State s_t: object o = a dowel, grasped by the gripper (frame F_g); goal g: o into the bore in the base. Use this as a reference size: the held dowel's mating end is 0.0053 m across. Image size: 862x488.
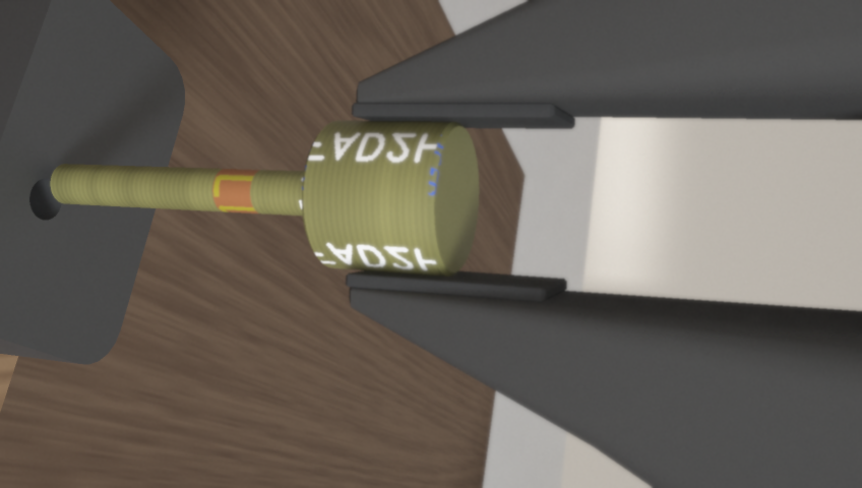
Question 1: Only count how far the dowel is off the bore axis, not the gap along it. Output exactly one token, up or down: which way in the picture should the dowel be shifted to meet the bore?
down

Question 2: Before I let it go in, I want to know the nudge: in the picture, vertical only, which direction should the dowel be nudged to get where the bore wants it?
Down

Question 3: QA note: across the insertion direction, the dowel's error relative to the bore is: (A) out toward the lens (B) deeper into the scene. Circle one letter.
B

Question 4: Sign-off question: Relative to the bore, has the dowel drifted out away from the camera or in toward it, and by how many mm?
Out away from the camera, 2 mm

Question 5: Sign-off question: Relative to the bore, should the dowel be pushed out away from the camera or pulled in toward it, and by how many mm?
In toward the camera, 2 mm
